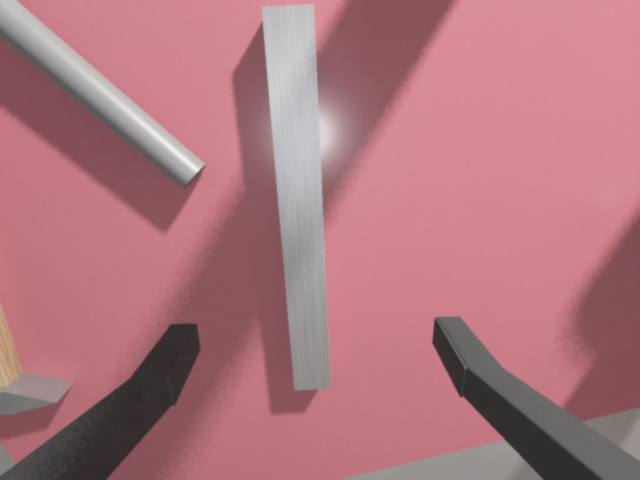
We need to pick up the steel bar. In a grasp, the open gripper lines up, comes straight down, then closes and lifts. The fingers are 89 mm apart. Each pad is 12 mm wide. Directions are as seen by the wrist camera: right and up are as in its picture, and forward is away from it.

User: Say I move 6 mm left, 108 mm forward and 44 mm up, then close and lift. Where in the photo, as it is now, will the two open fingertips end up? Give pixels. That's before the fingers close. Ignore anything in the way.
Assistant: [242, 228] and [375, 225]

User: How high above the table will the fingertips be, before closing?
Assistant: 12 mm

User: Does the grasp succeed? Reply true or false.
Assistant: true
